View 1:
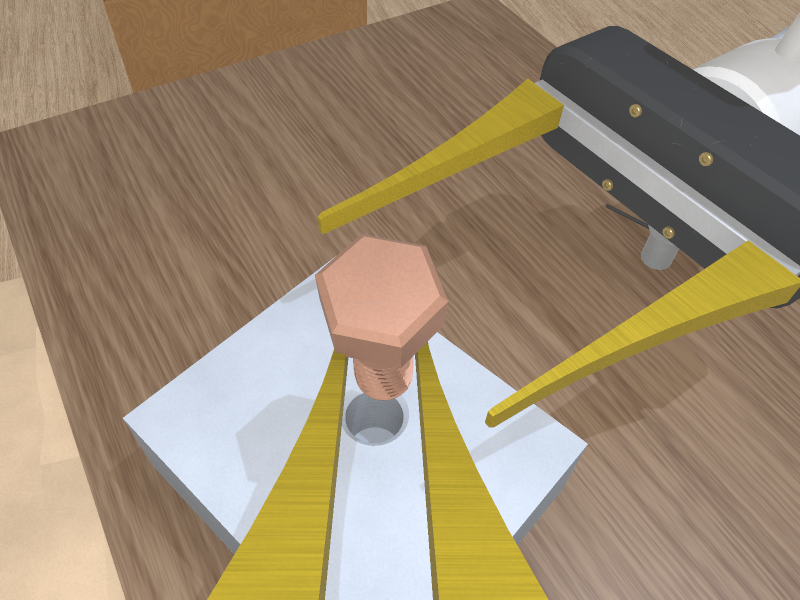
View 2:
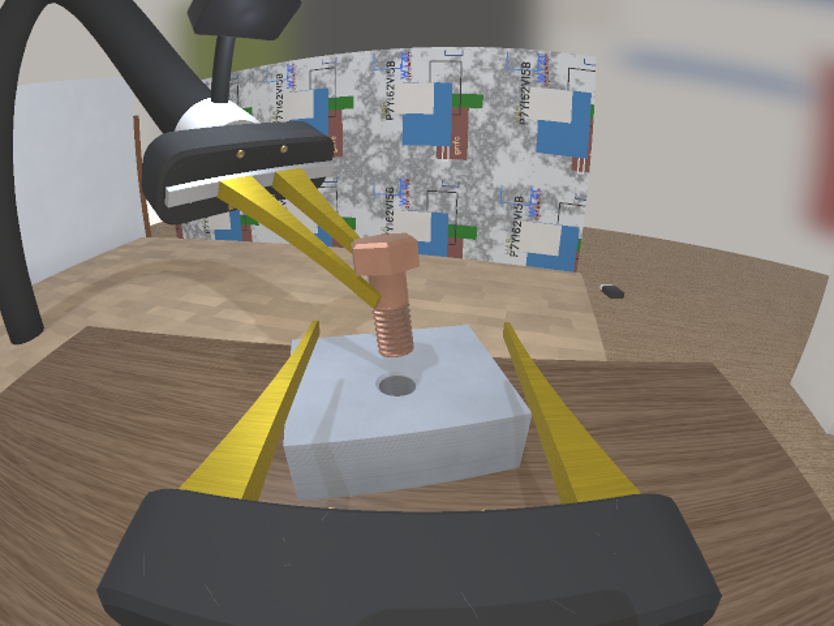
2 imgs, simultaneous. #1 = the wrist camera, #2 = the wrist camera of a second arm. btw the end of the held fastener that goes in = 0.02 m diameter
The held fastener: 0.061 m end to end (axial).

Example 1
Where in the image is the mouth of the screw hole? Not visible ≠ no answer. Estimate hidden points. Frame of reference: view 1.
(374, 413)
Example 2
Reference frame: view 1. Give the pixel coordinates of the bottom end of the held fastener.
(383, 374)
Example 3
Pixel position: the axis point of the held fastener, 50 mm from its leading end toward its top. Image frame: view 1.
(381, 304)
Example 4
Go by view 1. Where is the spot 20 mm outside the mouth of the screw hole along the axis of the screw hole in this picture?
(374, 385)
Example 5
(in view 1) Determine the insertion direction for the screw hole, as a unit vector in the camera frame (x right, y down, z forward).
[-0.02, 0.60, 0.80]
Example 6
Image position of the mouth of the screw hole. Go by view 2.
(397, 383)
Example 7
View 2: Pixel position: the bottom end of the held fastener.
(396, 350)
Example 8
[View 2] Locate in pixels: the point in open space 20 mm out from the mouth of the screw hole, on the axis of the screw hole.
(397, 353)
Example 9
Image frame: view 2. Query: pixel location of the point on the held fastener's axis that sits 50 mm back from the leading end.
(384, 259)
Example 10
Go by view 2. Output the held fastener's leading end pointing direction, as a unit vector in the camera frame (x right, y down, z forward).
[0.10, 0.94, 0.33]
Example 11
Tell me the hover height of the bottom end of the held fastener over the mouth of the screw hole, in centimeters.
2.4 cm
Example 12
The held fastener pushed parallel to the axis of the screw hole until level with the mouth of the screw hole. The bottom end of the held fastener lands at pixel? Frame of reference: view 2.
(396, 386)
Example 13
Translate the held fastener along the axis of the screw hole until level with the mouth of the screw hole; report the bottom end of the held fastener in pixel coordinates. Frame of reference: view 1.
(383, 409)
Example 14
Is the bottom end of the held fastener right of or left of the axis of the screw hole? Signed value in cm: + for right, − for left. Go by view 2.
0.0
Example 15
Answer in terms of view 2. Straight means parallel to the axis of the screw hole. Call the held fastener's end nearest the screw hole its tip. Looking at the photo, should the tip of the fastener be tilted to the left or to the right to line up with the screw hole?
To the left.
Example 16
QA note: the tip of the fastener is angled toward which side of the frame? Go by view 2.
Right
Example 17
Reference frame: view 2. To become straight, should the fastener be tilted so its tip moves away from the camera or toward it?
It should be tilted so its tip moves away from the camera.
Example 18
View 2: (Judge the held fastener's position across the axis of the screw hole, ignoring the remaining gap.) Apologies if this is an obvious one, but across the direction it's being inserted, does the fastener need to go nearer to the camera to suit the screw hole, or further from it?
further
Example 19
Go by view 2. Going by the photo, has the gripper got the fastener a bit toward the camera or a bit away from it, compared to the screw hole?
A bit toward the camera, 4 mm.
